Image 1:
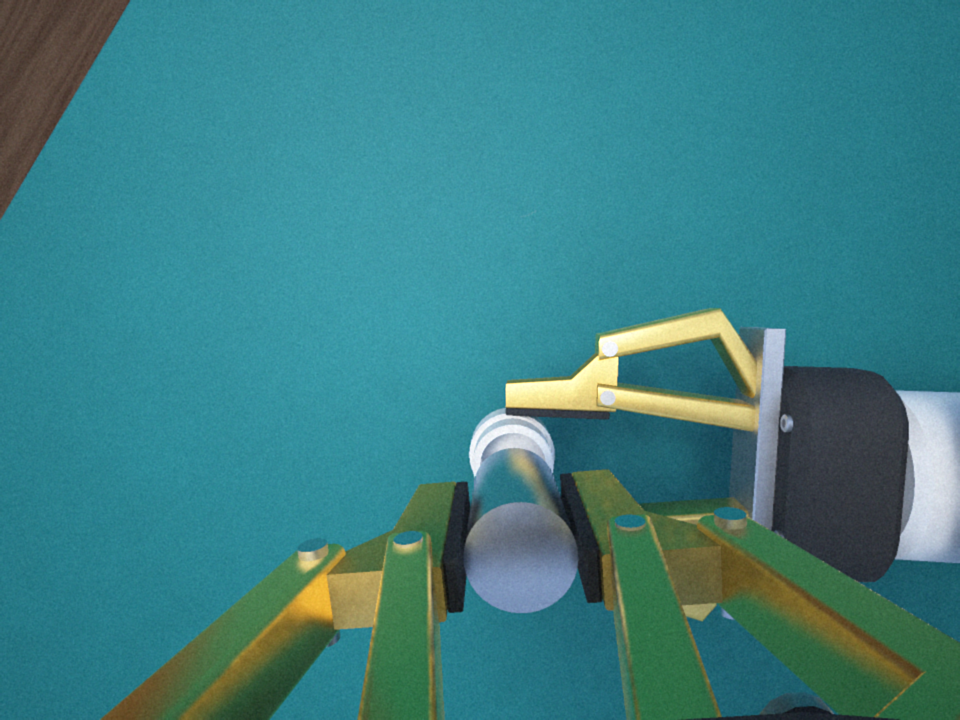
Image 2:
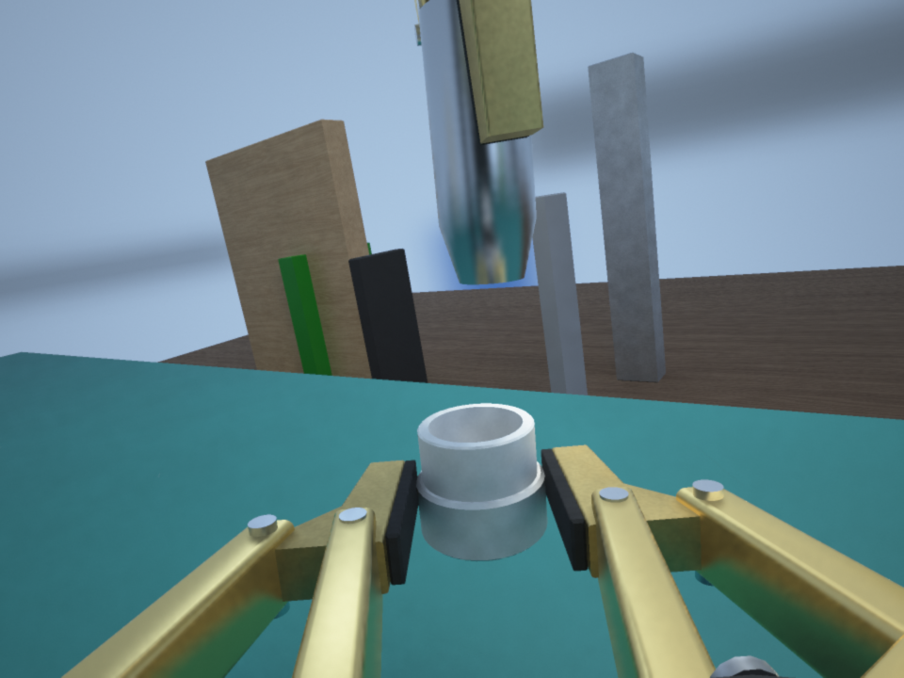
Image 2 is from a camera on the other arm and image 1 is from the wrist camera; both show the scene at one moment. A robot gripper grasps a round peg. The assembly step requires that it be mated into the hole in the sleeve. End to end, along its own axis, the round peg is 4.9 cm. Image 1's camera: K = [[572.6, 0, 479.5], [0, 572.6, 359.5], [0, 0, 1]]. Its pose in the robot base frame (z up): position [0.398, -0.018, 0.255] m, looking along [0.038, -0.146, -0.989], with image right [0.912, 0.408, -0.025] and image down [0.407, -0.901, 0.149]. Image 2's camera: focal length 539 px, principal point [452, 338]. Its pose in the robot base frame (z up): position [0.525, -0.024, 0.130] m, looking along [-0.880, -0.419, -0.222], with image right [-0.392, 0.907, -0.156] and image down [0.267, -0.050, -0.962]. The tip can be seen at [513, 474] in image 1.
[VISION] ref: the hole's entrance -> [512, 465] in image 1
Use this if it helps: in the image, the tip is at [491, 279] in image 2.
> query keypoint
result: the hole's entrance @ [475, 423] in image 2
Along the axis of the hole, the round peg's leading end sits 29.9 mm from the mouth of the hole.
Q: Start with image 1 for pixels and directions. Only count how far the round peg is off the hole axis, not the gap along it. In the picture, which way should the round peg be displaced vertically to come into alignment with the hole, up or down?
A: Down

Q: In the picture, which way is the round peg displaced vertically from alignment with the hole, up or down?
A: Up

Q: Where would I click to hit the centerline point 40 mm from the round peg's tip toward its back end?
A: [518, 536]

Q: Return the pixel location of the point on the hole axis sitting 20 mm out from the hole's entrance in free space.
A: [514, 485]

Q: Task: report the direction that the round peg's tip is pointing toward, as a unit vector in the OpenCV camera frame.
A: [0.03, -0.09, 1.00]

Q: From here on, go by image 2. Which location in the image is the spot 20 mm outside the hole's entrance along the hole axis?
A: [467, 331]

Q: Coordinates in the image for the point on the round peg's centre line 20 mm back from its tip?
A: [483, 177]

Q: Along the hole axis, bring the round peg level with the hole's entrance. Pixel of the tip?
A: [502, 419]

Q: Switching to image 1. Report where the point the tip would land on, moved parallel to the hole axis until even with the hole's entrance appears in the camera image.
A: [510, 446]
